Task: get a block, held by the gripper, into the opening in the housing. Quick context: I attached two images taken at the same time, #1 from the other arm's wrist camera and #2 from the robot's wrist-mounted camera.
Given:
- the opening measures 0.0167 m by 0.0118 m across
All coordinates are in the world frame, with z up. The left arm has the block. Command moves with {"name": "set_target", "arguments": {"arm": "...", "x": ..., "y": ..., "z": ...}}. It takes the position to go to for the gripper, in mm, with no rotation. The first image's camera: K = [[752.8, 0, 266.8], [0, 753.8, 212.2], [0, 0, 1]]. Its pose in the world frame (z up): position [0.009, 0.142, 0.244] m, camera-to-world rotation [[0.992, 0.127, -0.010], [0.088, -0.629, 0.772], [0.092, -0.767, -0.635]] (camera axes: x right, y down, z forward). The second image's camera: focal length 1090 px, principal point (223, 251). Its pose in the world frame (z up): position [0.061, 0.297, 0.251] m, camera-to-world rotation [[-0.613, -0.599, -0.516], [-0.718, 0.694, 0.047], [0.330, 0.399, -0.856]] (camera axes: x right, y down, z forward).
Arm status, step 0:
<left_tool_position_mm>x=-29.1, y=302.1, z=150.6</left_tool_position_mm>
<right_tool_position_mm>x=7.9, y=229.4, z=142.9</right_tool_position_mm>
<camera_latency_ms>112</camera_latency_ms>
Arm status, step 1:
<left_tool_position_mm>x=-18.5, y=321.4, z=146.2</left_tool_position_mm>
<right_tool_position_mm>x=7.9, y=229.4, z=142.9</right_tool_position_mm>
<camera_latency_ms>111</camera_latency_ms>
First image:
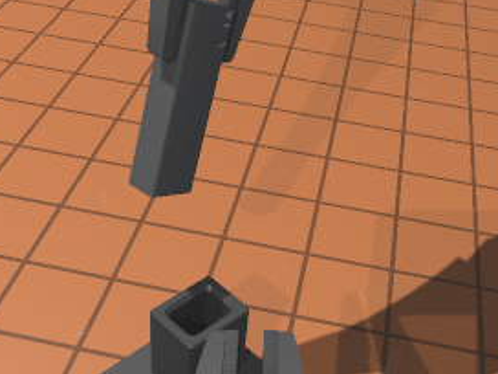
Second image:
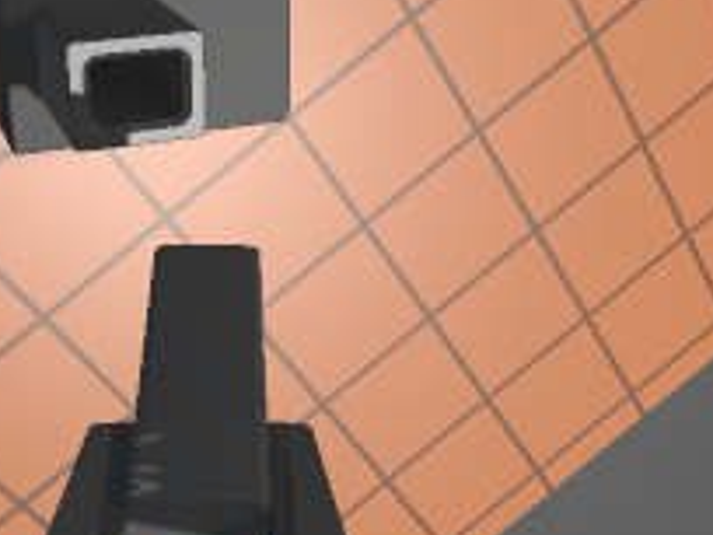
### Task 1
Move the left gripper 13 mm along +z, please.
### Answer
{"name": "set_target", "arguments": {"arm": "left", "x": -18.5, "y": 321.4, "z": 159.2}}
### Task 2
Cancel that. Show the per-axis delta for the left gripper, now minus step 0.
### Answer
x=10.6, y=19.3, z=-4.4
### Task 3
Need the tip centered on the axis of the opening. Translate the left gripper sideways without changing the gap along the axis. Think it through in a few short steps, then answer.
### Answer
Now at x=-18.5, y=321.4, z=146.2
Move by x=14.7, y=-11.9, z=0.0
x: -18.5 + 14.7 = -3.8
y: 321.4 - 11.9 = 309.5
z: 146.2 + 0.0 = 146.2
Answer: {"name": "set_target", "arguments": {"arm": "left", "x": -3.8, "y": 309.5, "z": 146.2}}
